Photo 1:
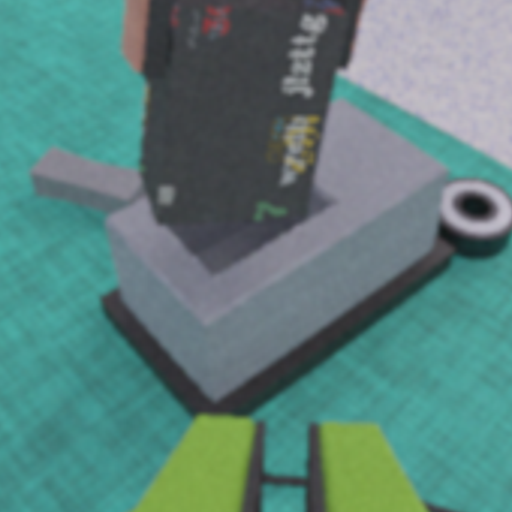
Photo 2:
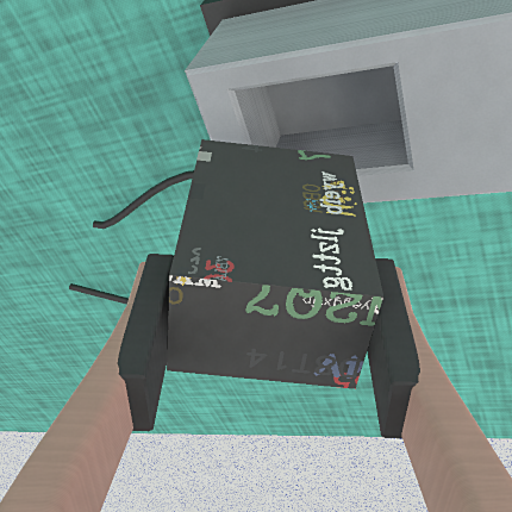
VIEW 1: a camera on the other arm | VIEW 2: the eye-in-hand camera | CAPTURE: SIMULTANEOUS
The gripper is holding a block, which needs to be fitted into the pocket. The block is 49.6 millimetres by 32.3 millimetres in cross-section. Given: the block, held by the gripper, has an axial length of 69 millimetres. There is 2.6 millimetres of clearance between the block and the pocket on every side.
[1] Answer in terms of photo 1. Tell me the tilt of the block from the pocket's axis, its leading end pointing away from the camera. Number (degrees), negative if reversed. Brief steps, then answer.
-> If it were straight, the block would be seen about 48° from end-on
It's seen about 58° from end-on
Its rear end leans 58 - 48 = 10° away from the camera, so its leading end points toward the camera
So: -10
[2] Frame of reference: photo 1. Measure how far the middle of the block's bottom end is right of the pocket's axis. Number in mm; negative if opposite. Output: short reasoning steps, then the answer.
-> Leading end at [220, 193], pocket at [243, 207]
Gap along the axis ≈ 21.7 mm
Pushed straight in, it lands at [223, 239]
Its miss has a component of 21.7 px left
Scale that way ≈ 2.77 px/mm
Offset = 21.7 / 2.77 = 7.8 mm
So: -7.8
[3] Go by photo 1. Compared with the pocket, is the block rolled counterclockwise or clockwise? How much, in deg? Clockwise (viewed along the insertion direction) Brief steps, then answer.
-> Across its leading end, its midline runs from [147, 197] to [289, 190]
Matched to the pocket, that would run from [157, 213] to [276, 176]
So it's rolled about 22° clockwise
So: Clockwise, 22°
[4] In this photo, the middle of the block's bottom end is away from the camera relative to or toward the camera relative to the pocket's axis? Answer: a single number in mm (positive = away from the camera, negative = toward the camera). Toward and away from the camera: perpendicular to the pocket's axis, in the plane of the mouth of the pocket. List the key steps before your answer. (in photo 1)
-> Photo 1: leading end at [220, 193], pocket at [243, 207]
Photo 2: leading end at [271, 189], pocket at [321, 130]
Let g be the gap along the axis, d the offset away from photo 1's camera, and s the offset to the right in photo 1
s ≈ -7.8 mm
In photo 1 it looks 4.8 mm out along the axis: 0.73 g + 0.69 d + 0.01 s = 4.8
In photo 2 it looks 23.9 mm out along the axis: 0.53 g - 0.84 d + 0.12 s = 23.9
Solving: g = 21.7 mm, d = -15.9 mm
So: -15.9
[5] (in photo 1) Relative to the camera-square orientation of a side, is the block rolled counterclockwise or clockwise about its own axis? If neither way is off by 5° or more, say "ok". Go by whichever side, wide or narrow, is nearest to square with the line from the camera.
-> Counterclockwise
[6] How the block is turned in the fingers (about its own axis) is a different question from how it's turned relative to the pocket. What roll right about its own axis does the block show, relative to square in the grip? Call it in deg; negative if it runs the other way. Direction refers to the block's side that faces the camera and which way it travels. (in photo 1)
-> -6
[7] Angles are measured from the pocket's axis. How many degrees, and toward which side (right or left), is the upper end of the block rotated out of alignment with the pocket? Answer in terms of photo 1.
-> 9° to the right
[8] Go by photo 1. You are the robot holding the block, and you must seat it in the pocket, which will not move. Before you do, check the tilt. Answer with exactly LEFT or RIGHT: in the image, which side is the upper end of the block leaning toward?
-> RIGHT
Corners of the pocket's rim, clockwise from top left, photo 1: [153, 213], [268, 152], [332, 201], [214, 272]
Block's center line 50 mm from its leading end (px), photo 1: [240, 53]
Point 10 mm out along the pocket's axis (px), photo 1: [242, 187]
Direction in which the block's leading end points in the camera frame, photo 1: [-0.18, 0.83, 0.53]
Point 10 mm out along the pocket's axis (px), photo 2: [316, 145]
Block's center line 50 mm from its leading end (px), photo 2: [269, 284]
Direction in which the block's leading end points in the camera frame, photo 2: [0.03, -0.57, 0.82]
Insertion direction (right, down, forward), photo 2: [0.24, -0.63, 0.73]
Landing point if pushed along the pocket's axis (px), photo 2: [284, 154]
